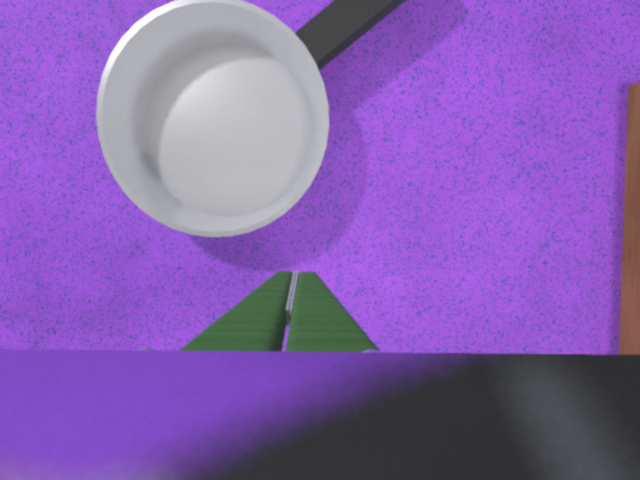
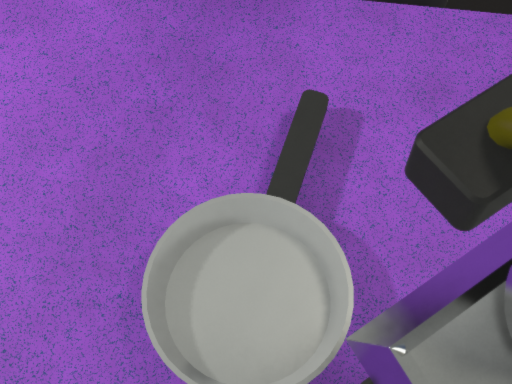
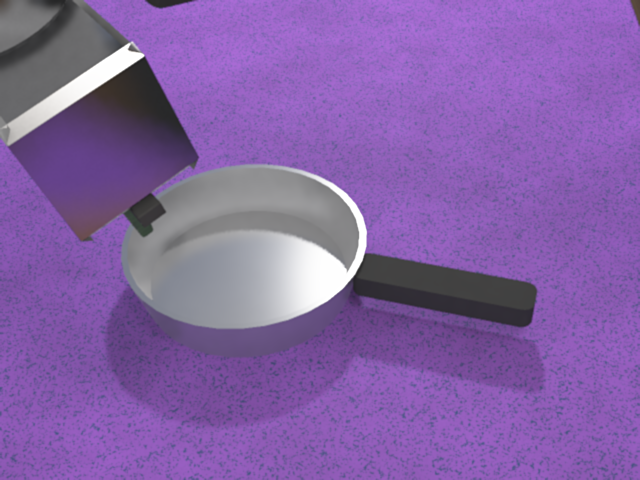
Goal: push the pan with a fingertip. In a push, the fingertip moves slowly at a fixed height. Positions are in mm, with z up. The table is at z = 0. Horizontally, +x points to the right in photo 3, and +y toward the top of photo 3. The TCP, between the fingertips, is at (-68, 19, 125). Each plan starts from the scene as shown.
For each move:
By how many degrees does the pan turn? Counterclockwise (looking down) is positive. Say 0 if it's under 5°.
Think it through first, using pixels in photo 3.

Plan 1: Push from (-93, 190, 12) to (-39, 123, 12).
Center of mass: (259, 268)
Path: (173, 187) to (247, 252)
Looking along the push, its line passes 2 mm left of the center of mass.
That leaves almost no lever to turn it.
Answer: 0

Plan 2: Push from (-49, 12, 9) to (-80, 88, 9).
Center of mass: (259, 268)
Path: (215, 401) to (173, 298)
Looking along the push, its line passes 55 mm left of the center of mass.
Pushing on the left turns it clockwise.
Answer: -29

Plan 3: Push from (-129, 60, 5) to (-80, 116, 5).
Center of mass: (259, 268)
Path: (82, 341) to (180, 270)
Looking along the push, its line passes 42 mm left of the center of mass.
Pushing on the left turns it clockwise.
Answer: -10
